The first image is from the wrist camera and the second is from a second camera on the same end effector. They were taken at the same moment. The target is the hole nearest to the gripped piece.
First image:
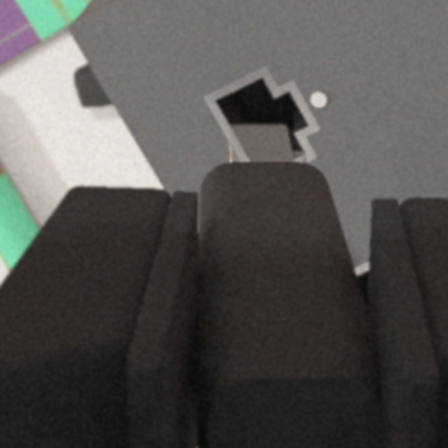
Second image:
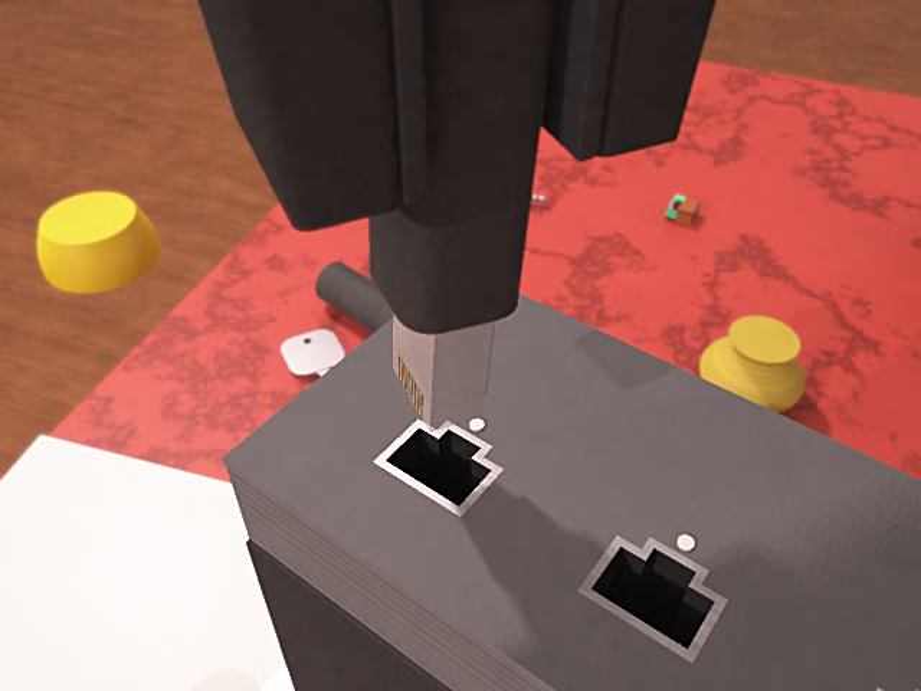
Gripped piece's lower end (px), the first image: [256, 171]
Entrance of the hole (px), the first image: [260, 127]
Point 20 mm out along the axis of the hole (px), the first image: [255, 195]
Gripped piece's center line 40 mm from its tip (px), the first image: [282, 370]
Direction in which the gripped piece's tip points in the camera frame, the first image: [0.00, -0.22, 0.98]
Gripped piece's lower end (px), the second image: [436, 393]
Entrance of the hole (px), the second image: [438, 465]
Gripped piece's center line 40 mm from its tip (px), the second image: [455, 54]
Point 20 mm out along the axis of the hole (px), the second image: [435, 355]
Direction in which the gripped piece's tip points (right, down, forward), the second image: [-0.06, 0.76, 0.65]
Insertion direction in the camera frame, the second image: [-0.01, 0.71, 0.70]
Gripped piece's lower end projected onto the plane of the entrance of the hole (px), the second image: [438, 465]
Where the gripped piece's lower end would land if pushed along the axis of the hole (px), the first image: [260, 127]
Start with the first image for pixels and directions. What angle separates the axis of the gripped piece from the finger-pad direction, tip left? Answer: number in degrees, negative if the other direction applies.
5
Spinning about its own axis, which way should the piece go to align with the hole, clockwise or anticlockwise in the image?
It should go anticlockwise.
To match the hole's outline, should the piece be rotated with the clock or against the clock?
against
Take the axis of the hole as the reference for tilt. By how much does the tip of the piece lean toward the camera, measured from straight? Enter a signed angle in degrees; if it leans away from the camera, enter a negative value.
-3°
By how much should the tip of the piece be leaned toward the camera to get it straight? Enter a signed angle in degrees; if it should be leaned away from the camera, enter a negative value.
3°
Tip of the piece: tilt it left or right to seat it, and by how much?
Right by 5°
